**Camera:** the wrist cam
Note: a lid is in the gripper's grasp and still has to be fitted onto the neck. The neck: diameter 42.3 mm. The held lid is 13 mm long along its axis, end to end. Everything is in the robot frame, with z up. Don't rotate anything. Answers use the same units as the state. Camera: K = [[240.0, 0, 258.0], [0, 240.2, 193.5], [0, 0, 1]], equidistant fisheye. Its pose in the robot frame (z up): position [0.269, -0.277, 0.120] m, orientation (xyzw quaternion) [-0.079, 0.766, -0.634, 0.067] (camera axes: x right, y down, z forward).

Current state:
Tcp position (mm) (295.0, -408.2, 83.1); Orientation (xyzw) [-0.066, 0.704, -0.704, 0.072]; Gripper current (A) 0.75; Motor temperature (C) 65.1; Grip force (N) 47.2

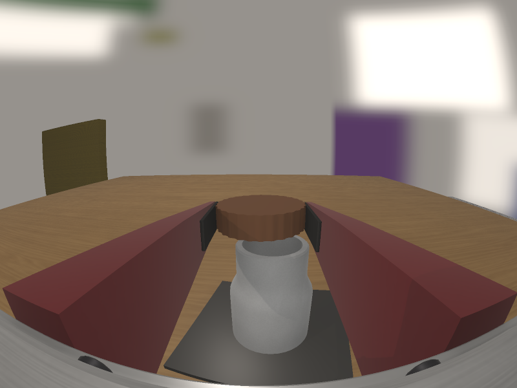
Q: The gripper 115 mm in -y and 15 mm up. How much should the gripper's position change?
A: (0.0, -115.0, 15.0)
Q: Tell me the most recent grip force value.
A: 47.2 N
